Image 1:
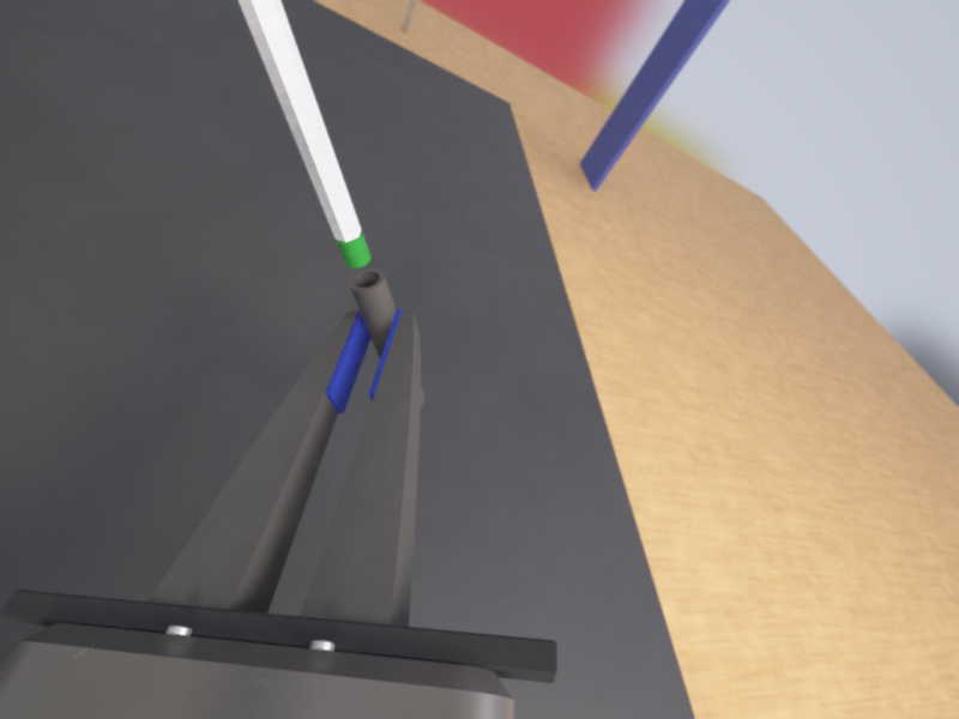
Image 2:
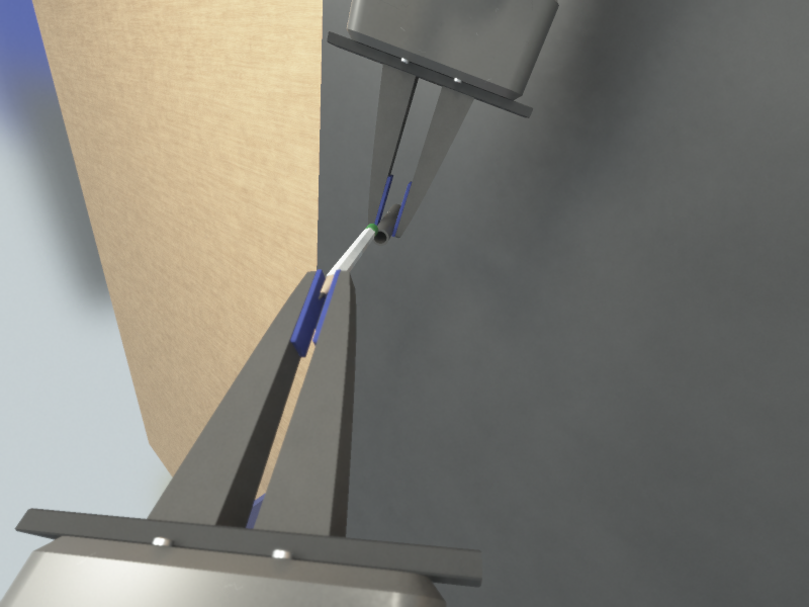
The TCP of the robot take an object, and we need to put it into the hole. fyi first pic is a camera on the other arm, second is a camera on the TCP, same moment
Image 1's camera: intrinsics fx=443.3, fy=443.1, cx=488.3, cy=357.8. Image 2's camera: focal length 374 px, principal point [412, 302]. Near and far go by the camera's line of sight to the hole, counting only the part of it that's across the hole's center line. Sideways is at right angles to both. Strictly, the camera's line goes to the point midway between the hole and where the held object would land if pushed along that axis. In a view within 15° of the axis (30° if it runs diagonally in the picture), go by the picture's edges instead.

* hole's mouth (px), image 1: [366, 279]
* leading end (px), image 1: [359, 262]
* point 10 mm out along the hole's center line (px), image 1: [357, 255]
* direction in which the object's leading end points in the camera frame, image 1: [0.09, 0.66, 0.74]
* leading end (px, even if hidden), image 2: [372, 228]
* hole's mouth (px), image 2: [380, 237]
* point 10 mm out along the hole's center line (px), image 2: [377, 242]
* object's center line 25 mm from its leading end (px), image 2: [363, 241]
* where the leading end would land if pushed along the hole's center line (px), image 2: [377, 222]
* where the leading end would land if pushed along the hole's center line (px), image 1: [371, 296]

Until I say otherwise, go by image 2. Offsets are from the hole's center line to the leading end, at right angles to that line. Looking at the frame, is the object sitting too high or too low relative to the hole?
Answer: Too high
